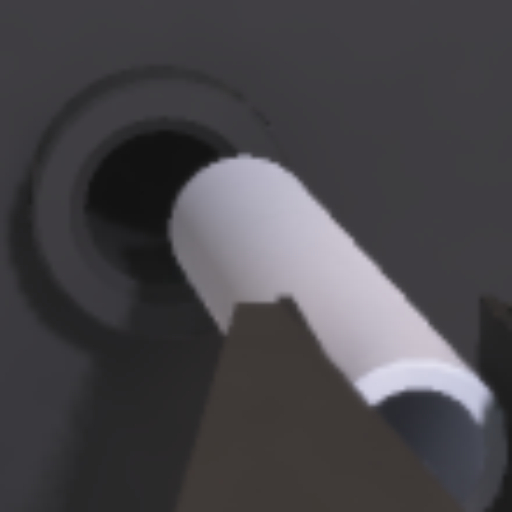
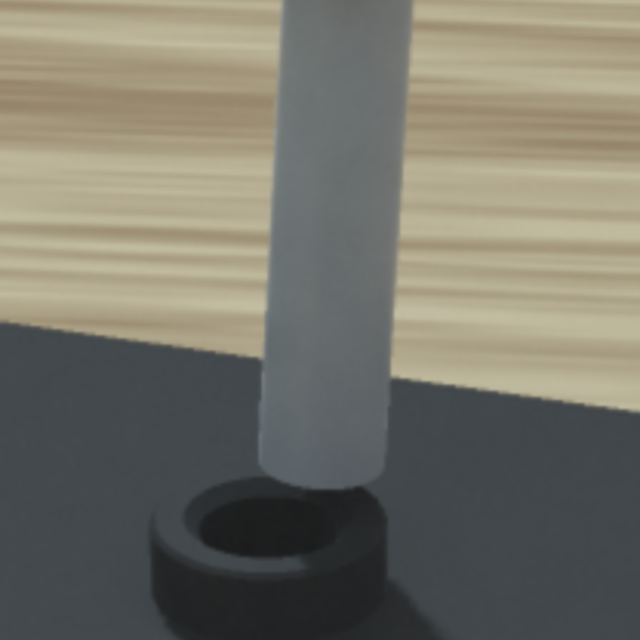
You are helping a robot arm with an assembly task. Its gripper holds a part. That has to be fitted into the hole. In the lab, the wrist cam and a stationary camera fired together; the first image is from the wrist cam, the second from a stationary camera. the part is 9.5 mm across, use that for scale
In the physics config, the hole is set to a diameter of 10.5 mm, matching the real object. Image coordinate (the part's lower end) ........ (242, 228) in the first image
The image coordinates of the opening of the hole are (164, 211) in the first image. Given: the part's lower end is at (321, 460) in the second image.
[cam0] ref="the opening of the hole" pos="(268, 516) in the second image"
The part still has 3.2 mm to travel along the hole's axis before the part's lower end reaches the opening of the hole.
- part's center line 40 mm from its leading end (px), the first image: (373, 399)
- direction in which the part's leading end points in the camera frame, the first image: [-0.04, -0.15, 0.99]
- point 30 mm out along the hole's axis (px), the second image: (263, 147)
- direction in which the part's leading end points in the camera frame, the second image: [-0.05, 0.90, 0.43]
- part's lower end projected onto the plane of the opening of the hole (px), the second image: (321, 499)
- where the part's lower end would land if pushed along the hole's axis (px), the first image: (237, 217)
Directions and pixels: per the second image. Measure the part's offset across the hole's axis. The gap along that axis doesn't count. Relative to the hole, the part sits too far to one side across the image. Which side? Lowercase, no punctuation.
right
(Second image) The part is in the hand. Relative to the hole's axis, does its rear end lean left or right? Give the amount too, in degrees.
right, 3°
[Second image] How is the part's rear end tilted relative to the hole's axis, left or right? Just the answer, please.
right
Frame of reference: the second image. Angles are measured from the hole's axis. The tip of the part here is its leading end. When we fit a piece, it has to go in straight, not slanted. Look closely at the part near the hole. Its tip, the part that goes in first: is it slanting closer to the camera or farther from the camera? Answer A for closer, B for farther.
A
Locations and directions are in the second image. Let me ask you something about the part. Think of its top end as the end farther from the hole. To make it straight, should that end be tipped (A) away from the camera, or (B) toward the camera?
B
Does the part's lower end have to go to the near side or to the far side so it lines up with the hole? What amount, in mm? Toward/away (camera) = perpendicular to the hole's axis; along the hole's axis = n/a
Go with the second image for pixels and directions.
near side, 2.7 mm
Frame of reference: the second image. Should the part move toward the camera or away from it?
toward
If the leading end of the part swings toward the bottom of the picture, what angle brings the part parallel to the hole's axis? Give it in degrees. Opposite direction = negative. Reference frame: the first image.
1
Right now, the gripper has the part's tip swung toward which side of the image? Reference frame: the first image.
Left
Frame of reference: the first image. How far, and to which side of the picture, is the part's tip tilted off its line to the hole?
4° to the left
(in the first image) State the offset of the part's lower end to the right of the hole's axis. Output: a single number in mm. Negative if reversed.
4.8
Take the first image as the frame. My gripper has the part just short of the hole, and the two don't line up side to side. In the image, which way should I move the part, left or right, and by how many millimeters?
Left, 4.8 mm
